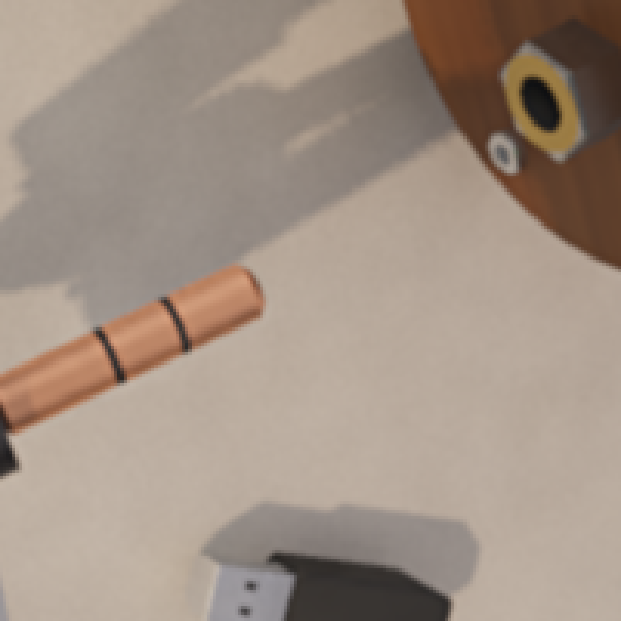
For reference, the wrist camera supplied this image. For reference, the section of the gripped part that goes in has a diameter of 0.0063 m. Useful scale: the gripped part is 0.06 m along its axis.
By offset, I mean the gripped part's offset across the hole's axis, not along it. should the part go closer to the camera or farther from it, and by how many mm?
closer to the camera, 1.0 mm
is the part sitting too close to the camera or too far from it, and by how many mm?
too far from the camera, 1.0 mm
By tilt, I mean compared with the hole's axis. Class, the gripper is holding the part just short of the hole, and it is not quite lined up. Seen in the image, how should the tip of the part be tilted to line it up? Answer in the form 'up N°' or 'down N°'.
up 2°
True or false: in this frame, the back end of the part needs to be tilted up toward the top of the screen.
False
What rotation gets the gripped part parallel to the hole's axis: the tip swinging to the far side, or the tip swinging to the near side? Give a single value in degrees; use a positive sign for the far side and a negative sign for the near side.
6
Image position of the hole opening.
[540, 104]
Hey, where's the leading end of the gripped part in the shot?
[255, 287]
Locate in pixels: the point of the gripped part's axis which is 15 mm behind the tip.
[125, 348]
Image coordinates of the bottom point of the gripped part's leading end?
[264, 306]
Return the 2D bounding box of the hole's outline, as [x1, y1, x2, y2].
[519, 75, 562, 132]
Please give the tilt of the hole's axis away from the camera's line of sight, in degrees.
58
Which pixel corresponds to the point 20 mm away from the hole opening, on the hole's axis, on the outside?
[389, 182]
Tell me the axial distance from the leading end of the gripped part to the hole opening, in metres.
0.0383
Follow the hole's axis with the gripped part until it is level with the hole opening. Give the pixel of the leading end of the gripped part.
[550, 132]
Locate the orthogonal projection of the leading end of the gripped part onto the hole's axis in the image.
[243, 258]
